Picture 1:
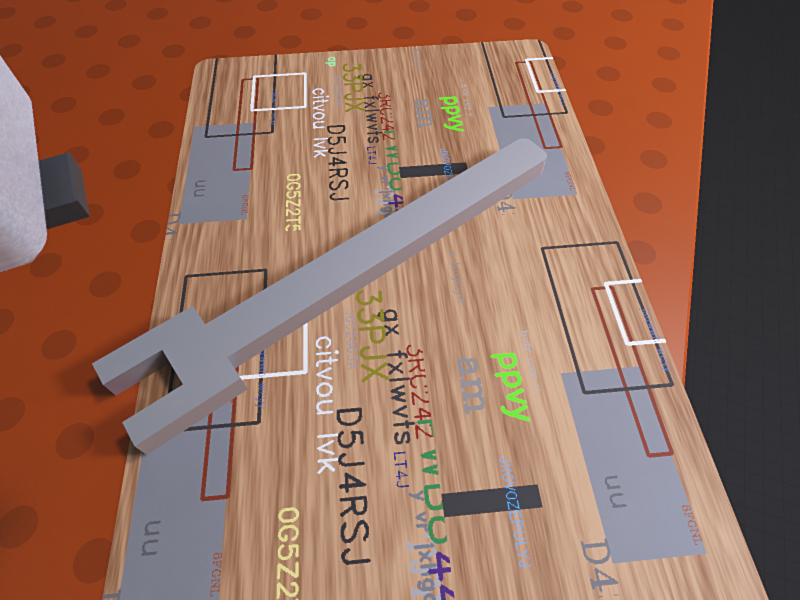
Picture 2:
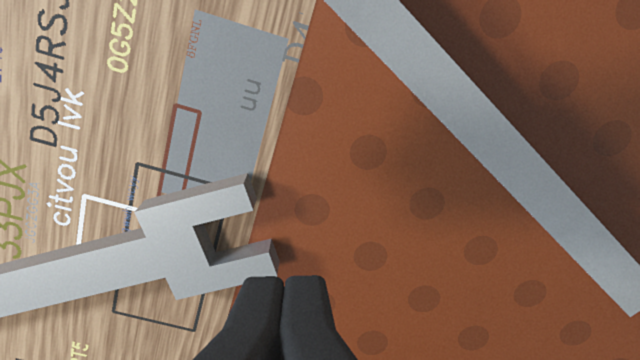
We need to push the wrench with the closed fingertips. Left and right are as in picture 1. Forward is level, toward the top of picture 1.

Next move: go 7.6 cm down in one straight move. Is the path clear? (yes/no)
yes
